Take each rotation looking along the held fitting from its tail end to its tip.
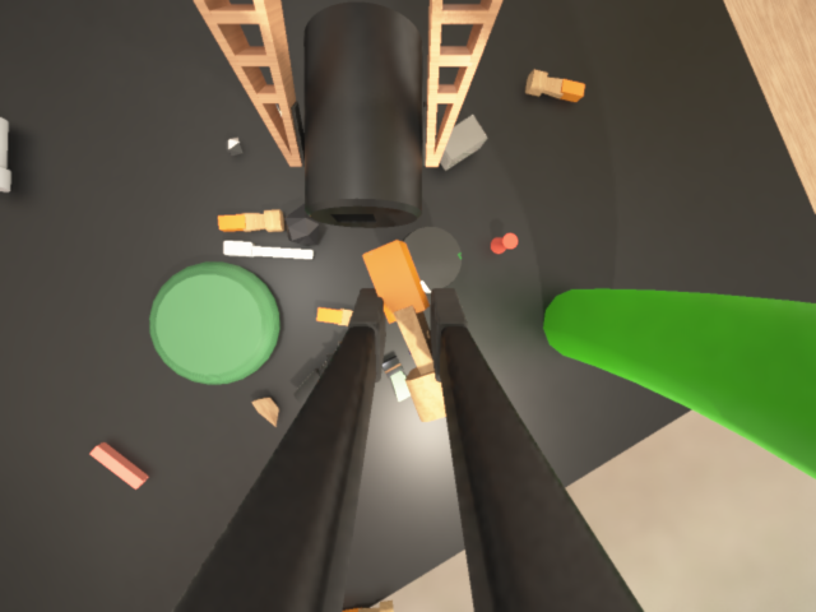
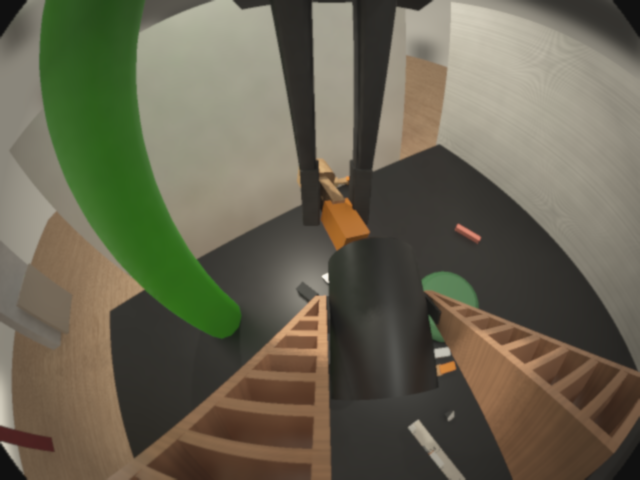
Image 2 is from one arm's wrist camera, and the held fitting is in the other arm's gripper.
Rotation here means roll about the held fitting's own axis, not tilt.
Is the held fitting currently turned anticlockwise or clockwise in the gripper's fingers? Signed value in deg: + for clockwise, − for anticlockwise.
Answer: -11
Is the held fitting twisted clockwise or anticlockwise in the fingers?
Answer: anticlockwise
